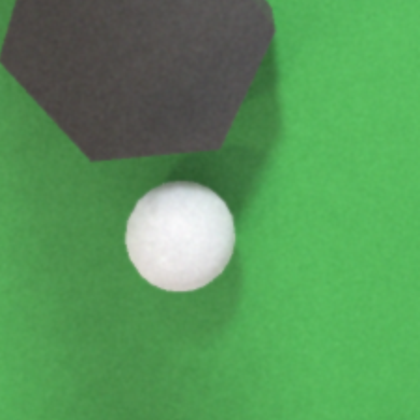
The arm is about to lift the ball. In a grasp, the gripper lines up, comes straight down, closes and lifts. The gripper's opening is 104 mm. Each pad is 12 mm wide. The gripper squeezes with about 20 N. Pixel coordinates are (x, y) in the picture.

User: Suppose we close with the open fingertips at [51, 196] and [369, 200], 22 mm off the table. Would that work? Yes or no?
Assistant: No
